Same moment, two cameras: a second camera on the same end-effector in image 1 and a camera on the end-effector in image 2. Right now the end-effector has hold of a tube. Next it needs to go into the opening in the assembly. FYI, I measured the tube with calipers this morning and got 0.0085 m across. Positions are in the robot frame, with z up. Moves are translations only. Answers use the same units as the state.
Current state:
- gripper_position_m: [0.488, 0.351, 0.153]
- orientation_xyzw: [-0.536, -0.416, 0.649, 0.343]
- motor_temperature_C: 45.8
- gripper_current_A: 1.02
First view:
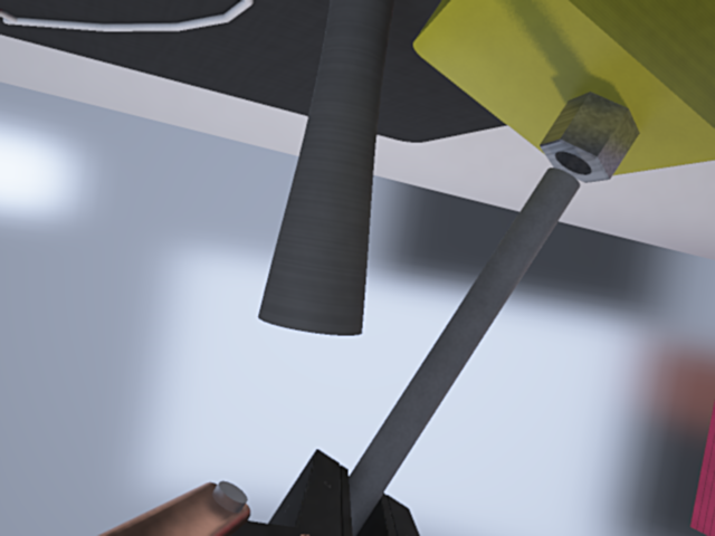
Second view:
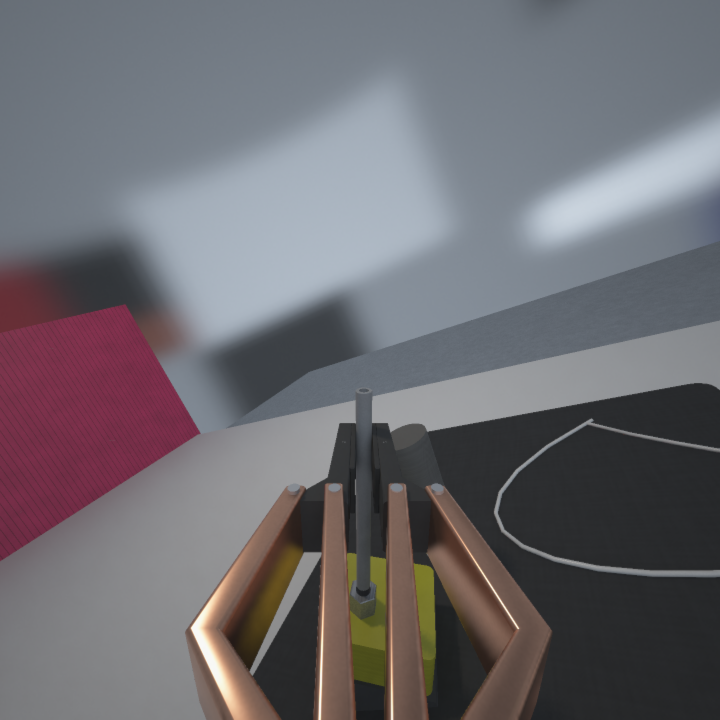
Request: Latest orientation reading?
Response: [-0.536, -0.416, 0.649, 0.343]
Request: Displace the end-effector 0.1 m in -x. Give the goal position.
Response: [0.388, 0.351, 0.153]
